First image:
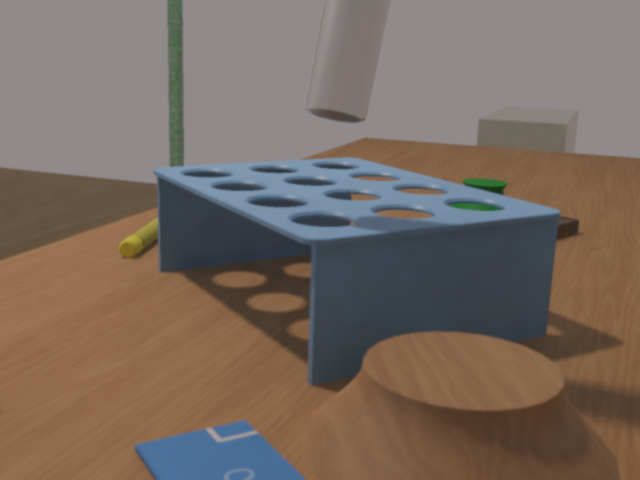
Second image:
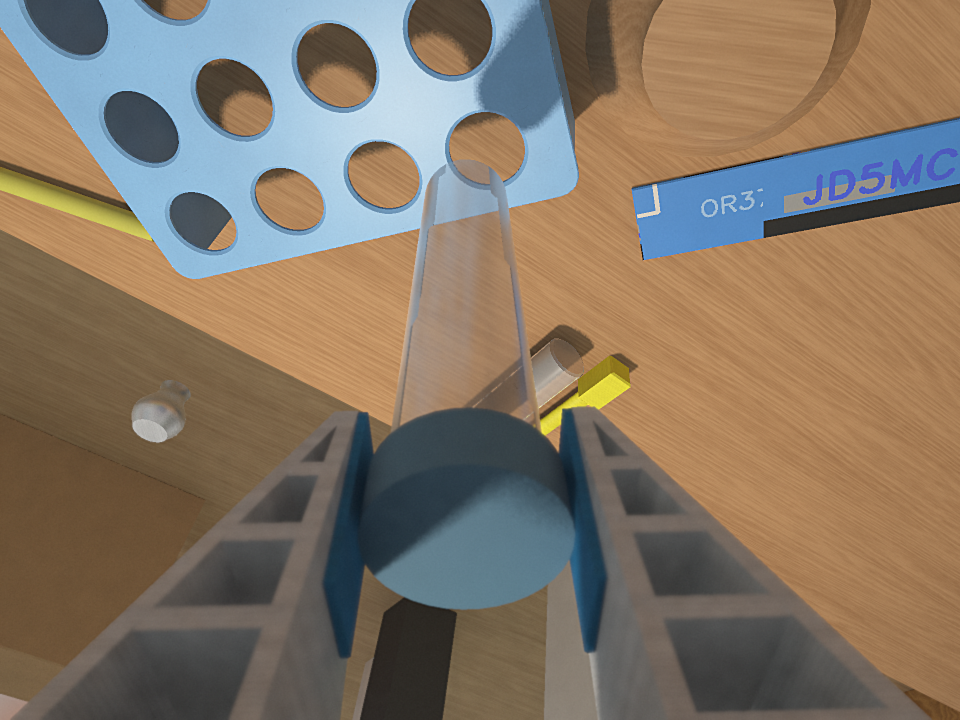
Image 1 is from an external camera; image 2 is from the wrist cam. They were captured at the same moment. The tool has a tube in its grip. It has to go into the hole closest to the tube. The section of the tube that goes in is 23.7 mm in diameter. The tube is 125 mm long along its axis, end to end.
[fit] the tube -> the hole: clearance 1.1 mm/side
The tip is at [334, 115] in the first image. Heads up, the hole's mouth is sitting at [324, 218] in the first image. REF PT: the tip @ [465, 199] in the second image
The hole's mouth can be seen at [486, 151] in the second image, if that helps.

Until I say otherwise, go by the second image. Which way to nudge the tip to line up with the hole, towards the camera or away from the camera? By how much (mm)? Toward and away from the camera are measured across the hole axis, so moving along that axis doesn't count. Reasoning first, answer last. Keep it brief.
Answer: The second image: tip at [465, 199], hole at [486, 151]
The first image: tip at [334, 115], hole at [324, 218]
Let g be the gap along the axis, d the offset away from the second image's camera, and s the offset to the right in the second image
s ≈ -2.8 mm
In the second image it looks 14.1 mm out along the axis: 0.42 g + 0.91 d + 0.01 s = 14.1
In the first image it looks 39.4 mm out along the axis: 0.98 g - 0.22 s = 39.4
Solving: g = 39.6 mm, d = -2.7 mm
Answer: 2.7 mm away

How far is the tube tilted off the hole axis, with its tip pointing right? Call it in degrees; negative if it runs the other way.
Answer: -5

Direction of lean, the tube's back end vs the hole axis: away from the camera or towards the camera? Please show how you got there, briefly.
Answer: If it were straight, the tube would be seen about 29° from end-on
It's seen about 21° from end-on
Its back end leans 29 - 21 = 8° towards the camera, so its tip points away from the camera
Answer: towards
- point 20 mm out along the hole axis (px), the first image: [325, 167]
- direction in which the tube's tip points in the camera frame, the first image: [-0.19, 0.93, 0.32]
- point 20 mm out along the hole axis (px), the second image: [480, 178]
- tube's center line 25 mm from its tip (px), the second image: [465, 234]
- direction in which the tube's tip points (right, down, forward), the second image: [-0.02, -0.57, 0.82]
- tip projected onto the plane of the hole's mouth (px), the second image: [480, 141]
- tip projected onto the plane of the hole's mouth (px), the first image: [331, 217]

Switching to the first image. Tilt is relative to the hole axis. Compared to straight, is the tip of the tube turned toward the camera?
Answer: No
